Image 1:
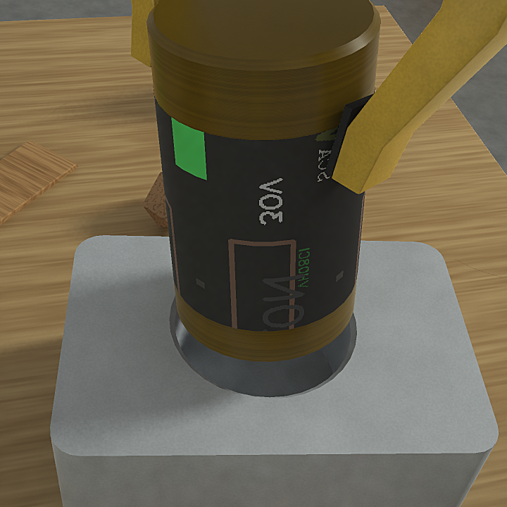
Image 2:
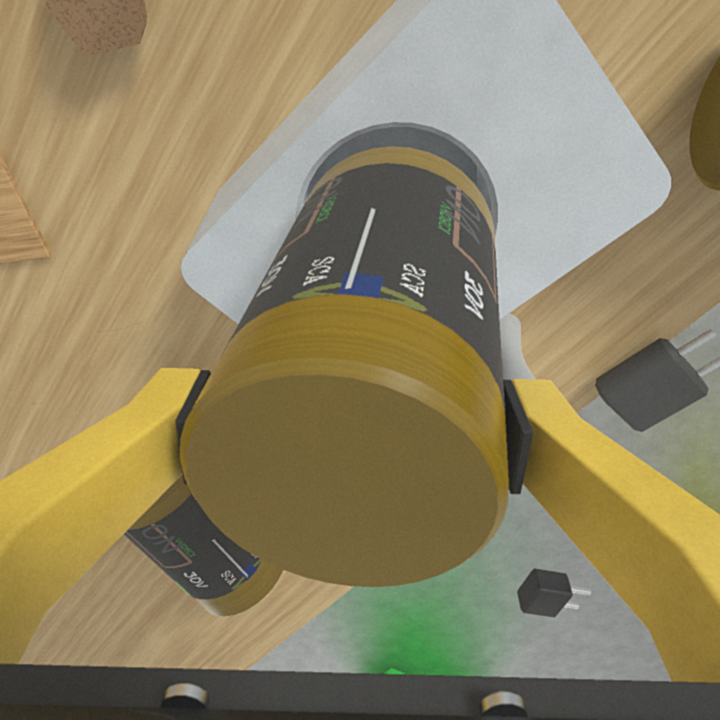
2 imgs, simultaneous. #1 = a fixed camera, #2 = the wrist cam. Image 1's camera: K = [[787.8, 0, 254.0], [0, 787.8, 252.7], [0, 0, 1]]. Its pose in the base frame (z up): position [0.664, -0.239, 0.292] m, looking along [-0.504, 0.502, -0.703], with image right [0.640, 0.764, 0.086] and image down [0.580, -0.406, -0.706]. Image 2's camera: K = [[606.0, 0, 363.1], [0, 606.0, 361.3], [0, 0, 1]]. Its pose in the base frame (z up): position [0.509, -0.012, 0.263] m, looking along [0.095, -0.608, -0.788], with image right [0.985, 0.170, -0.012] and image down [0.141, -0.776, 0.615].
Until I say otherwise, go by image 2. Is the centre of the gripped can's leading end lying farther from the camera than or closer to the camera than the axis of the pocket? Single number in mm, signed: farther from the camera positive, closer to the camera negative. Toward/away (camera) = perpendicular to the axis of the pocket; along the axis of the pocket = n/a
0.3
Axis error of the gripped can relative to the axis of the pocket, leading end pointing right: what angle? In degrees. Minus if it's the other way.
7.6
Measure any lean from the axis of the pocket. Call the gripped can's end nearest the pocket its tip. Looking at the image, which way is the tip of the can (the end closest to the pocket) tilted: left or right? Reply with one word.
right
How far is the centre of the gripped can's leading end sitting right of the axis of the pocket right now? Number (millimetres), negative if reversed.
-0.5
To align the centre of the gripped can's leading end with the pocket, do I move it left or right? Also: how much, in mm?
Right, 0.5 mm
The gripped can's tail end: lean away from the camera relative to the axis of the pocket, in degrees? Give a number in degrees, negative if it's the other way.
-0.9
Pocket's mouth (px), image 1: (263, 320)
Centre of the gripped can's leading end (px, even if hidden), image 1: (265, 299)
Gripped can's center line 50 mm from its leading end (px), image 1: (264, 185)
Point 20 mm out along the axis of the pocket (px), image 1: (269, 283)
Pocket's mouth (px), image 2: (396, 225)
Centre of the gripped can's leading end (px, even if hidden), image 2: (396, 241)
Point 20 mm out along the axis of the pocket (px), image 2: (398, 253)
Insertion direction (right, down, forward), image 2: [0.01, -0.62, 0.79]
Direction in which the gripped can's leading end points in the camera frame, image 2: [0.14, -0.61, 0.78]
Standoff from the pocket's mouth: 11.3 mm
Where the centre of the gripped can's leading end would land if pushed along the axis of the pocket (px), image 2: (395, 226)
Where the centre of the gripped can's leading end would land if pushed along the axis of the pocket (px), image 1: (262, 319)
